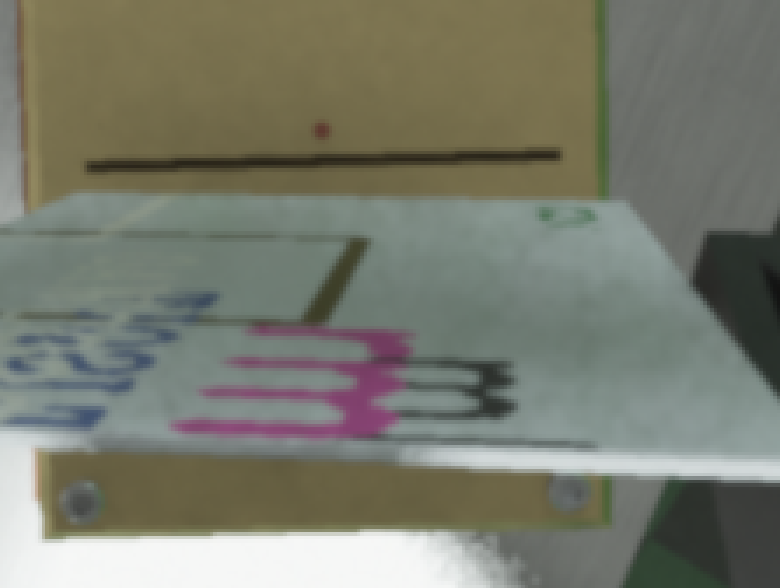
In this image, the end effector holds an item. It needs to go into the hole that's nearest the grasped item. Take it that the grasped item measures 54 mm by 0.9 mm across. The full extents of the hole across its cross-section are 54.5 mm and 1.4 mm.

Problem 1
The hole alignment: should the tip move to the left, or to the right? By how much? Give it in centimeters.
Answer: Left, 0.13 cm
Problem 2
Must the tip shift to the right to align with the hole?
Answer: No
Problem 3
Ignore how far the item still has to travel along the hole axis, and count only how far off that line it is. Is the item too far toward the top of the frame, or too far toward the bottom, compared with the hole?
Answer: Too far toward the bottom
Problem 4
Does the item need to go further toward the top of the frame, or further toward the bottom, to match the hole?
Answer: Further toward the top
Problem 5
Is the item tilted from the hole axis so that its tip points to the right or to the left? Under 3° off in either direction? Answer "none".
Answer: Right
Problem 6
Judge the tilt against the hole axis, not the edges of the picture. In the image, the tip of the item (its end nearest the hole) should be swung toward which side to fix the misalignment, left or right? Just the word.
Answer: left
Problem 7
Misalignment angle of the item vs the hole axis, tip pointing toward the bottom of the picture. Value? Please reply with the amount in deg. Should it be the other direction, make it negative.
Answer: -1
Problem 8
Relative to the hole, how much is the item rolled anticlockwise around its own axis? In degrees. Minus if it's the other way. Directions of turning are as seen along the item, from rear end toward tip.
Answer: -1
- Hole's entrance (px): [322, 160]
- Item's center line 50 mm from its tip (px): [273, 291]
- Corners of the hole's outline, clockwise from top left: [92, 160], [552, 148], [553, 161], [93, 172]
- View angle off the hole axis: 5°
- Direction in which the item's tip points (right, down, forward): [0.14, -0.07, 0.99]
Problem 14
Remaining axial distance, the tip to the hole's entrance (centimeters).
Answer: Unclear when looking along the axis: about 2.10 to 3.90 cm. A side view would settle it.
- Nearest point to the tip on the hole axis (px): [331, 180]
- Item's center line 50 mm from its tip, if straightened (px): [382, 281]
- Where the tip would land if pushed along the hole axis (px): [333, 178]
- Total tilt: 8°
